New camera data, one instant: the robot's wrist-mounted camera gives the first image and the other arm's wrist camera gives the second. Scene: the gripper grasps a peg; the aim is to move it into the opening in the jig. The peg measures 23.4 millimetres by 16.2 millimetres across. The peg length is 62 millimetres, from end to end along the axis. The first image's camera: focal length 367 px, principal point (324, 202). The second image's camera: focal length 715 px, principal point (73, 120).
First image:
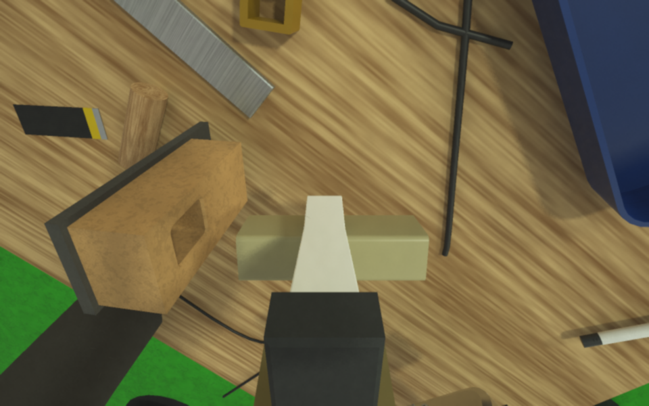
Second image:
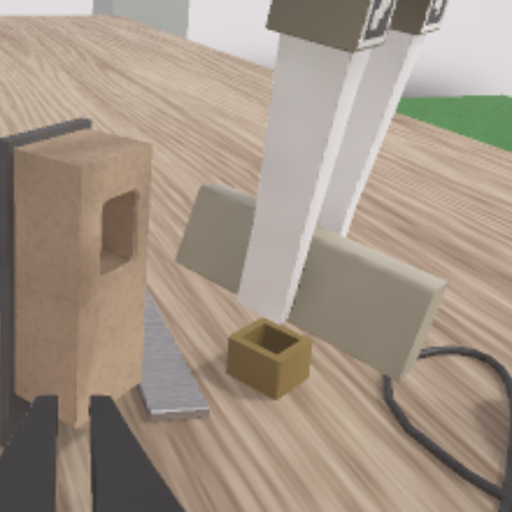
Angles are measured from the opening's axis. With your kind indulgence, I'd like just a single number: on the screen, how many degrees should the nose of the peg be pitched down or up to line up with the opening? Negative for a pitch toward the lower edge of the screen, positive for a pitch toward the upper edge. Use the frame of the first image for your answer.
+6°
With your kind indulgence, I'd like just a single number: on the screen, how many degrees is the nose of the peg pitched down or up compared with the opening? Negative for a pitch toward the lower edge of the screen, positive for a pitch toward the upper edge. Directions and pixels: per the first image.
-6°
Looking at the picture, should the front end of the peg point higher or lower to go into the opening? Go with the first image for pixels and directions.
higher
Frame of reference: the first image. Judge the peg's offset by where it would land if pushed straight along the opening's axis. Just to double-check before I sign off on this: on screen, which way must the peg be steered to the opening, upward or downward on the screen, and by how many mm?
Upward, 3.5 mm
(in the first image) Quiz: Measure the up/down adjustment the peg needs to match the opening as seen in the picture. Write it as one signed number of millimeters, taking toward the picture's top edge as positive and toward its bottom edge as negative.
+3.5 mm
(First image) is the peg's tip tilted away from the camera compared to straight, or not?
no
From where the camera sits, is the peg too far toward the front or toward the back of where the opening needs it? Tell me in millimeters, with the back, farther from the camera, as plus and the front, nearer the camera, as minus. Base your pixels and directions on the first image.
-9.9 mm
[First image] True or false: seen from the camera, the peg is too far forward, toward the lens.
True
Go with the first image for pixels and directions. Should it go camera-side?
No.
